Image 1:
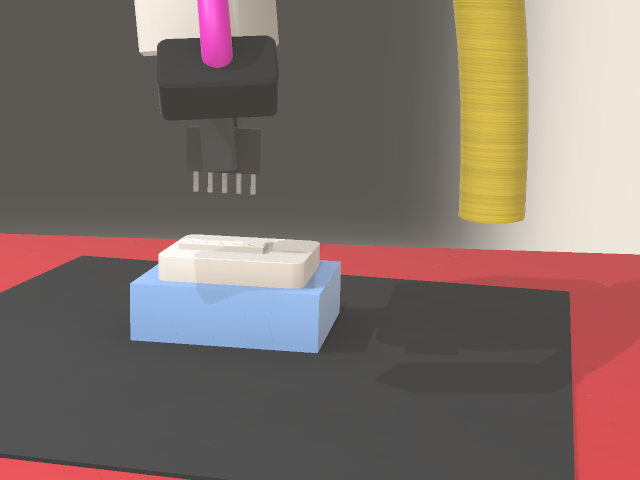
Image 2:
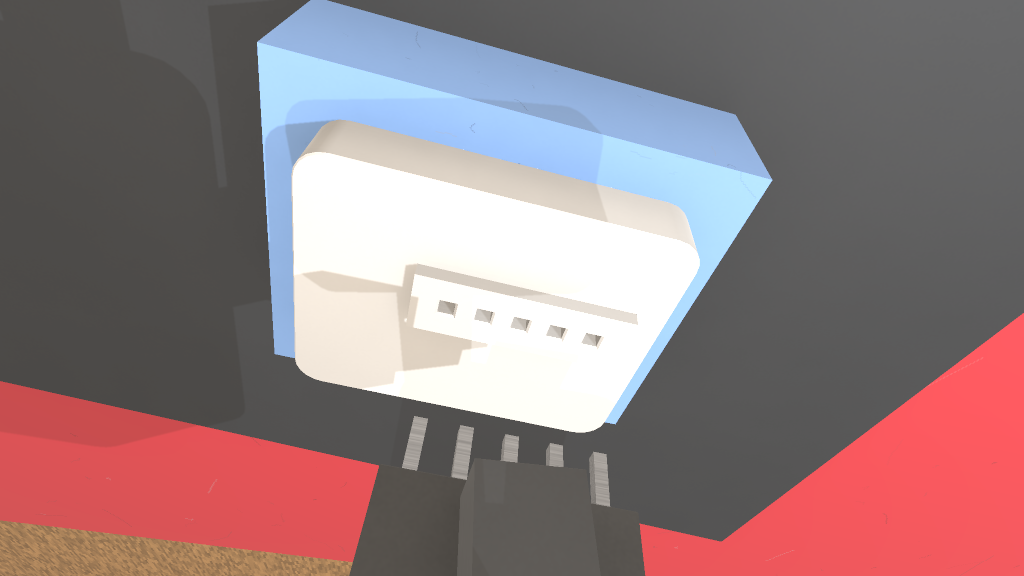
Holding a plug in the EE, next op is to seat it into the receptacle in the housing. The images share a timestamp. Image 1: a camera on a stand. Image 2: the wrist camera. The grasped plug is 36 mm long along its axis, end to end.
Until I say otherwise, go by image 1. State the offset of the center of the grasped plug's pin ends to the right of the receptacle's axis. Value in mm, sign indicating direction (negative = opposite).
0.0
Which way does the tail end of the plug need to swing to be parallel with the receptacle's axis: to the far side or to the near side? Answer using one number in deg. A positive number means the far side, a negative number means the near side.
0
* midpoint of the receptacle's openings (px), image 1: [223, 242]
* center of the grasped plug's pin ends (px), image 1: [224, 192]
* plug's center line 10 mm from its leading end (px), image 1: [224, 174]
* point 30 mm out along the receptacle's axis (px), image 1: [224, 189]
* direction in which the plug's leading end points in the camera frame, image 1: [-0.03, 0.98, 0.19]
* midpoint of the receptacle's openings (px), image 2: [519, 325]
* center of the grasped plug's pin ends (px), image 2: [510, 439]
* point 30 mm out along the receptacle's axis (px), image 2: [510, 449]
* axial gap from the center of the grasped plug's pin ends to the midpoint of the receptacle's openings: 28.1 mm
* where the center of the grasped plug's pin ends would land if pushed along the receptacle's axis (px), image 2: [519, 325]
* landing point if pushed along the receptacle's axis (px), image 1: [224, 243]
